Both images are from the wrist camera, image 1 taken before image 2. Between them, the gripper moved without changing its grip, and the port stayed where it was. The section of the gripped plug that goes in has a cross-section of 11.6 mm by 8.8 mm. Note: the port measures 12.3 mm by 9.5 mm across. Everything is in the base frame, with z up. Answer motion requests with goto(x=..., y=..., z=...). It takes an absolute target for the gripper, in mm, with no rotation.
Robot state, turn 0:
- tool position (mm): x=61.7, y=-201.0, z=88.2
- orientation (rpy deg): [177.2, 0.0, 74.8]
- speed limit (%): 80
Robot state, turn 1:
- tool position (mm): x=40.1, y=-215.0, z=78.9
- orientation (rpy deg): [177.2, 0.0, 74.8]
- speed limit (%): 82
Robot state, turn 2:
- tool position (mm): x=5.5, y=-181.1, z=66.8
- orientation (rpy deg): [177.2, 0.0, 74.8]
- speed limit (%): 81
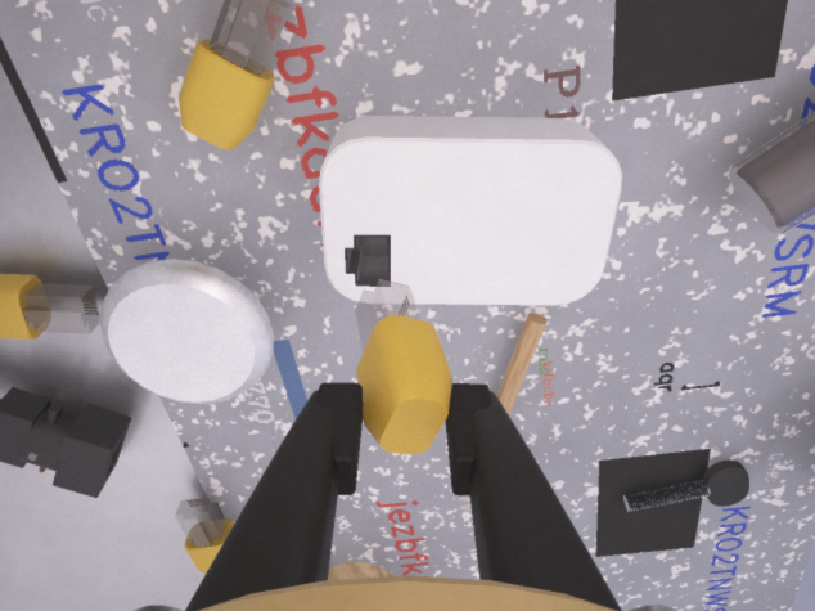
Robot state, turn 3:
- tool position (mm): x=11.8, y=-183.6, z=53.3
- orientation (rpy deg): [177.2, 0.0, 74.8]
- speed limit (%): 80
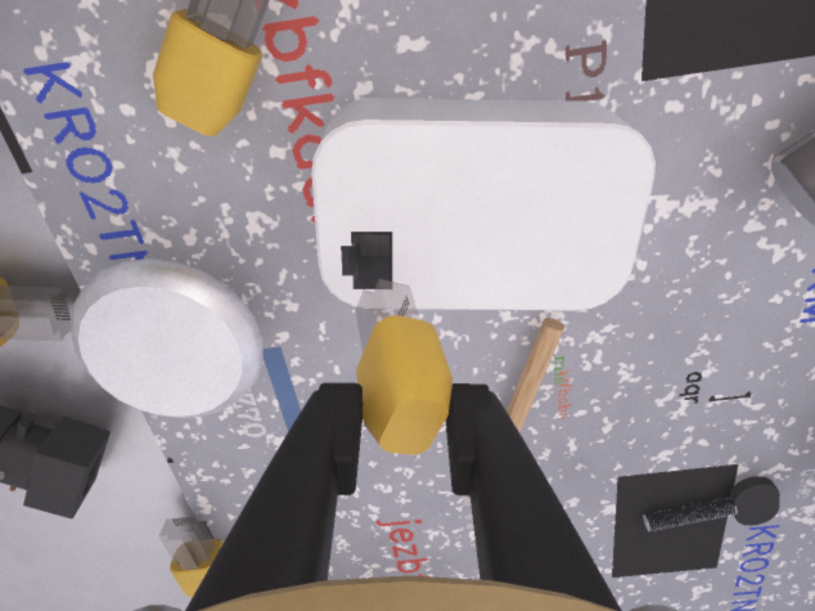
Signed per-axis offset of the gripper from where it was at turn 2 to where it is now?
x=6.3, y=-2.5, z=-13.5
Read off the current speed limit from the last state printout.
80%
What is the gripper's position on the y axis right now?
-183.6 mm
